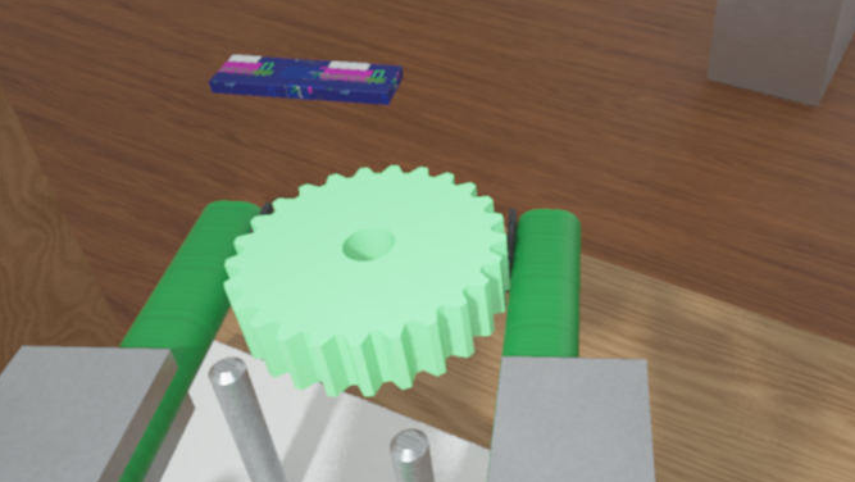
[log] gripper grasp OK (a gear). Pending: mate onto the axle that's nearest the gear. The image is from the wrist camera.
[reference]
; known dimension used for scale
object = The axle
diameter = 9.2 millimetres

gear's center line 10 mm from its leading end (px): (371, 255)
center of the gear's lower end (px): (380, 293)
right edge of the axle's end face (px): (419, 437)

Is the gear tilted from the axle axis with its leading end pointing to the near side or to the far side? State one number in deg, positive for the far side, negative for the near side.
-1
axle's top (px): (408, 440)

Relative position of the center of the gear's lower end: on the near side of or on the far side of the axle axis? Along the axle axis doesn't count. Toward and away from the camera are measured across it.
near side

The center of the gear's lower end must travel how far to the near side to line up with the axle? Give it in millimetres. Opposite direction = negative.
-0.7
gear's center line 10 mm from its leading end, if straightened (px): (373, 255)
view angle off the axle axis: 37°
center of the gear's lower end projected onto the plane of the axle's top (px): (407, 442)
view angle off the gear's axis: 48°
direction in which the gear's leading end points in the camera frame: [0.01, 0.79, 0.62]
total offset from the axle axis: 0.7 mm
